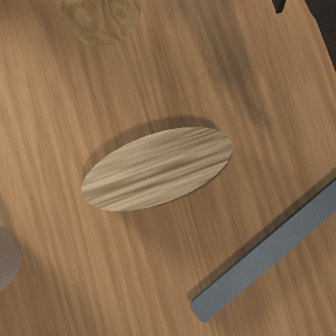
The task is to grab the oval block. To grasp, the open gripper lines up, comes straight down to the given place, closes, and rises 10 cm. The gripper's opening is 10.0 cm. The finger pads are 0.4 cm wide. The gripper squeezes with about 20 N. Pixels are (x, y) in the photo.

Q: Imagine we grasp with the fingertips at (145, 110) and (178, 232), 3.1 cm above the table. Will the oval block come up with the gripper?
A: Yes.
